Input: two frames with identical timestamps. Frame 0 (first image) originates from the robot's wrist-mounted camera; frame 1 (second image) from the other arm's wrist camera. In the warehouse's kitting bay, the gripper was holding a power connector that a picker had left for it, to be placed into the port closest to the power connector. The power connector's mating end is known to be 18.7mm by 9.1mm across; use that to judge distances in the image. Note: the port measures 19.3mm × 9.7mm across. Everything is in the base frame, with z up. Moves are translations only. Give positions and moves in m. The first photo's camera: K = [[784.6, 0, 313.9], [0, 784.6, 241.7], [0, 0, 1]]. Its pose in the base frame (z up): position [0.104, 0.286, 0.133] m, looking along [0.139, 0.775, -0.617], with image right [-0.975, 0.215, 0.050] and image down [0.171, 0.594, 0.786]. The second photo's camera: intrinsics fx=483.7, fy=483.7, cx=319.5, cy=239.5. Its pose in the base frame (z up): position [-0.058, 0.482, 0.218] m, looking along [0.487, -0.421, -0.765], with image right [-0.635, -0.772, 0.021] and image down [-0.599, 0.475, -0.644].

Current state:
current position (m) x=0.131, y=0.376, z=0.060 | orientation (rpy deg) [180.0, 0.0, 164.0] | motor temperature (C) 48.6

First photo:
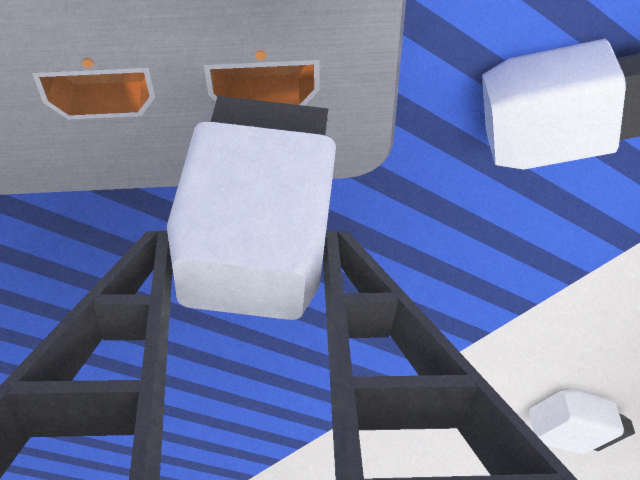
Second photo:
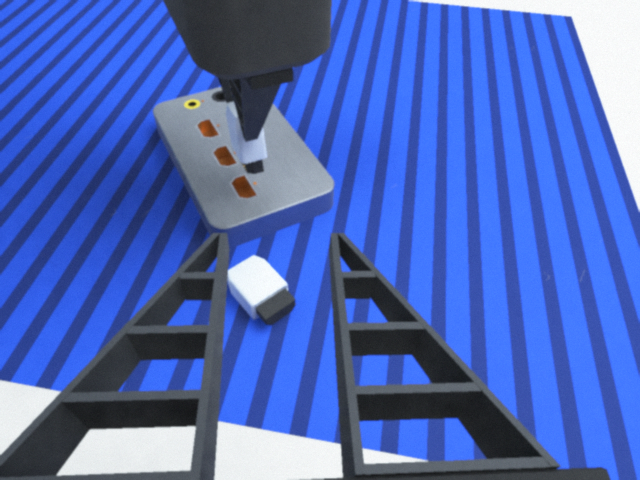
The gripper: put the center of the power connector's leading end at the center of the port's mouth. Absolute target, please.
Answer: x=0.134, y=0.382, z=0.044
